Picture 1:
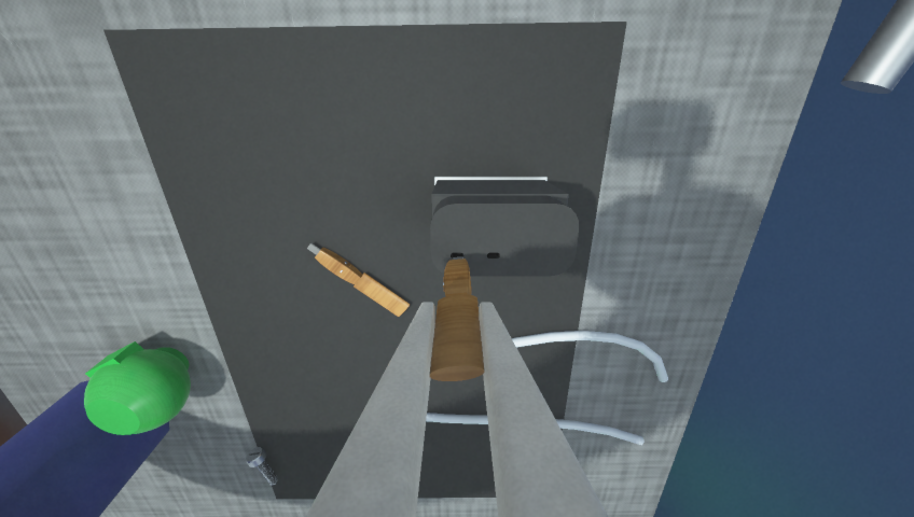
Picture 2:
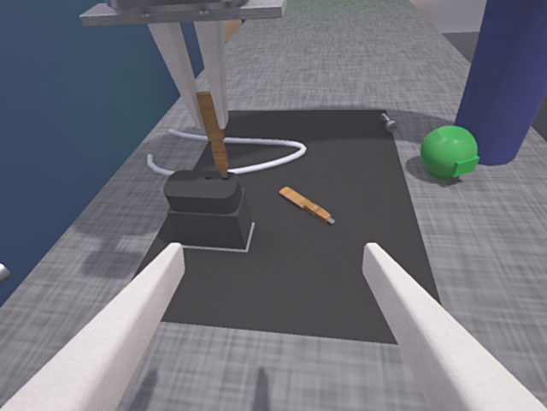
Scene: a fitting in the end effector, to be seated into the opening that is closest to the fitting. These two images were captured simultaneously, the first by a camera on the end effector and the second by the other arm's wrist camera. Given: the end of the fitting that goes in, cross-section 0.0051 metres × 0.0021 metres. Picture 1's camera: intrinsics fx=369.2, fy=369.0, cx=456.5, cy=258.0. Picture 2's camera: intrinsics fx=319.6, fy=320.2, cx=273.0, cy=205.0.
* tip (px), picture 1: (457, 259)
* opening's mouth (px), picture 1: (457, 255)
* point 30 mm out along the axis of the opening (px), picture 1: (457, 282)
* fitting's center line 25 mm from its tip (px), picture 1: (457, 283)
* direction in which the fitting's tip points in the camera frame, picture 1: [0.01, -0.37, 0.93]
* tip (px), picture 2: (225, 177)
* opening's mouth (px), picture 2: (225, 178)
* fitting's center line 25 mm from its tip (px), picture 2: (219, 153)
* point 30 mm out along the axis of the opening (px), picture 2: (218, 151)
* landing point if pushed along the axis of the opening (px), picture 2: (225, 178)
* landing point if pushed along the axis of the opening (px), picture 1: (457, 258)

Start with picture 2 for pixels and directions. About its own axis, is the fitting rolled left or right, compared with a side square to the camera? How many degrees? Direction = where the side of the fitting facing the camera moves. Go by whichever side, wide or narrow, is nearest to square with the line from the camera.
Can't tell exactly from this view: probably between 30° left and 29° right. I'd look again from closer, or from another side.

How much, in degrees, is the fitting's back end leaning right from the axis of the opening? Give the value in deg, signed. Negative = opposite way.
+1

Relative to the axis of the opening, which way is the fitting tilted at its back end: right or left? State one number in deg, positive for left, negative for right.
-1

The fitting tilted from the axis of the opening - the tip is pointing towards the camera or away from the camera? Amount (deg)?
2° towards

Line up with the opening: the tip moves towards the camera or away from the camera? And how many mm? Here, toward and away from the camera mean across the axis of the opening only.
1.2 mm towards

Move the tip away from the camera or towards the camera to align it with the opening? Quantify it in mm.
1.2 mm towards
